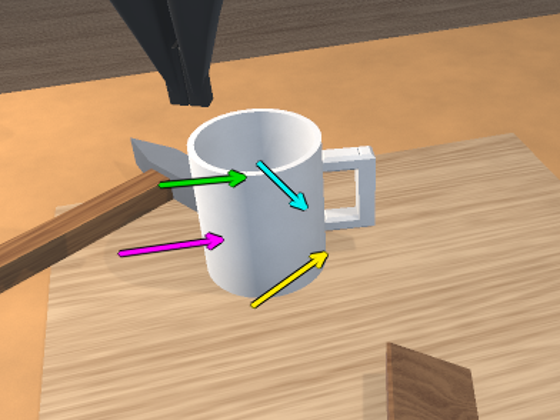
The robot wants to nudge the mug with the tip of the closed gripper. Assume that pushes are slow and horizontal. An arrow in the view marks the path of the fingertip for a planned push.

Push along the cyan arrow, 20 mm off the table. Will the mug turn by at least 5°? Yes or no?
Yes
